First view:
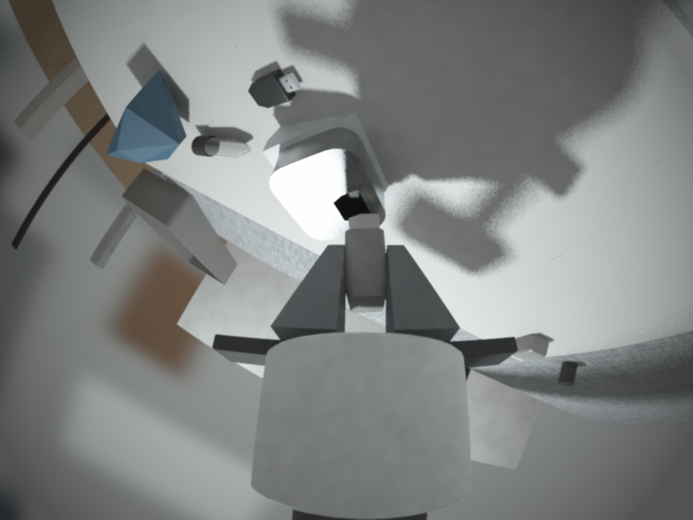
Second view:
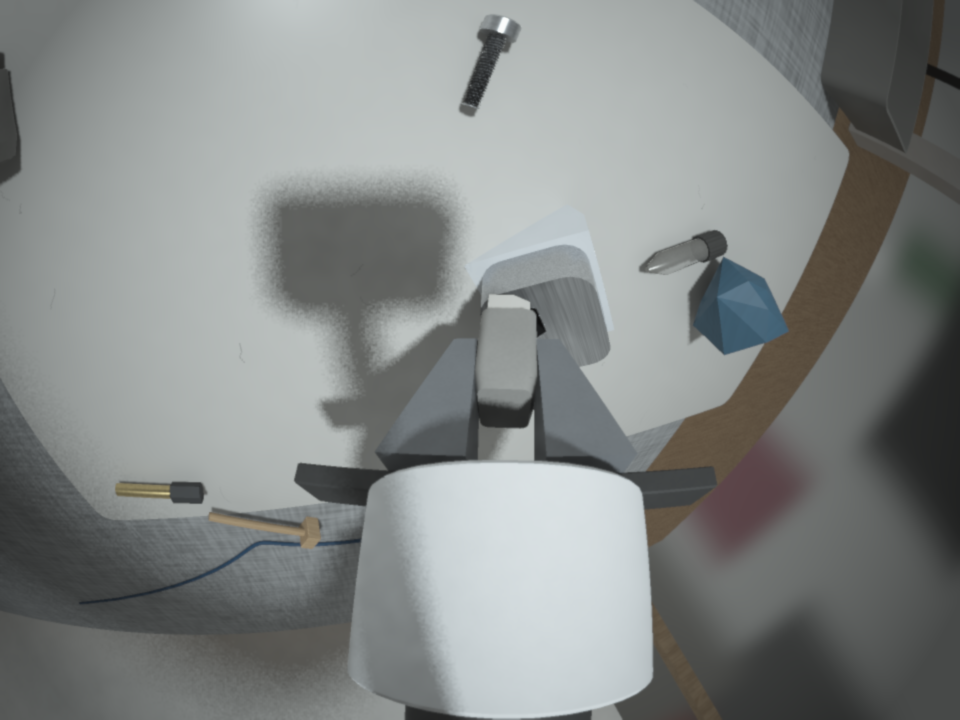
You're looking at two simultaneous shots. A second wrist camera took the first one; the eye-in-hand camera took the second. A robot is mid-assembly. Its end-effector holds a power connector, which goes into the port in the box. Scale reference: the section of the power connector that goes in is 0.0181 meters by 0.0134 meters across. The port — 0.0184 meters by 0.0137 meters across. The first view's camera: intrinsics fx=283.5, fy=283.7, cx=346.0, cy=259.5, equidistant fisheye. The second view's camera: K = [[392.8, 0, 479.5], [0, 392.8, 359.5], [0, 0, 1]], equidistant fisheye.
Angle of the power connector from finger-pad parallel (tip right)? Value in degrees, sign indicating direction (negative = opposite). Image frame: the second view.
2
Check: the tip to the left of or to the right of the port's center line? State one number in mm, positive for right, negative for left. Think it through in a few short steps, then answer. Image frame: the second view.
Tip at [509, 315], port at [523, 324]
Gap along the axis ≈ 3.5 mm
Pushed straight in, it lands at [509, 308]
Its miss has a component of 13.8 px left
Scale that way ≈ 2.82 px/mm
Offset = 13.8 / 2.82 = 4.9 mm
Answer: -4.9
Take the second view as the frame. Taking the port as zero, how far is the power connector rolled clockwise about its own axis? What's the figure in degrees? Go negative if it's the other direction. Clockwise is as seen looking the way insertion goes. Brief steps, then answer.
Across its tip, its midline runs from [490, 315] to [529, 316]
Matched to the port, that would run from [491, 320] to [528, 310]
So it's rolled about 20° clockwise
Answer: 20
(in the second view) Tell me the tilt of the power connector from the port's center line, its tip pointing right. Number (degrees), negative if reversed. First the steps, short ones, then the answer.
Tip at [509, 315]
30 mm back along its center line: [505, 383]
If it were straight, that would be at [509, 389]
The difference has a component of 3.1 px left
At about 3.43 px/mm, that's 3.1 / 3.43 = 0.9 mm
Its rear end leans asin(0.9 / 30) = 2° that way, so its tip points right
Answer: 2
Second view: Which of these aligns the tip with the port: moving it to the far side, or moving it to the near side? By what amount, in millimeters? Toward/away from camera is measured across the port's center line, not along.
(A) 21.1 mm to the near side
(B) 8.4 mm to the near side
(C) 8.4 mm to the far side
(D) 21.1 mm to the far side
C
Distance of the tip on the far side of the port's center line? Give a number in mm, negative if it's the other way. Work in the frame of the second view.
-8.4
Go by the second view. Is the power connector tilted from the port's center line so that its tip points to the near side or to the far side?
Far side
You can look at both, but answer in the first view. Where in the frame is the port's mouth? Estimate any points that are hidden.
[352, 208]
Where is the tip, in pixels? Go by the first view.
[363, 225]
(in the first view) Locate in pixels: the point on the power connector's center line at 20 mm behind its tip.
[365, 263]
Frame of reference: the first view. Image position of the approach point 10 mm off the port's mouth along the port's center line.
[351, 224]
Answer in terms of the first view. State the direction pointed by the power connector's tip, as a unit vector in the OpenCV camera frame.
[0.00, -0.87, 0.50]
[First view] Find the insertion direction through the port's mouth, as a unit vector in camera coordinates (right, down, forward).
[0.03, -0.82, 0.57]
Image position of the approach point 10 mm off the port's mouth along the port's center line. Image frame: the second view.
[524, 345]
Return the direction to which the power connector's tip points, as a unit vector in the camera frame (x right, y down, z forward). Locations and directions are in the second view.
[0.09, -0.73, 0.67]
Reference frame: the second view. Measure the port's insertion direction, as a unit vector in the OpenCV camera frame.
[0.05, -0.79, 0.61]
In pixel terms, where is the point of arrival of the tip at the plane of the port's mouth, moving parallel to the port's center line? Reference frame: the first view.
[363, 220]
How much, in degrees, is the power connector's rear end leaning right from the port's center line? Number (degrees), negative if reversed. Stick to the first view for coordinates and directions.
2
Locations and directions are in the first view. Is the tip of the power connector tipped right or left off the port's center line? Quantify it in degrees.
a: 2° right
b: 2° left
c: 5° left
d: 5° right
b
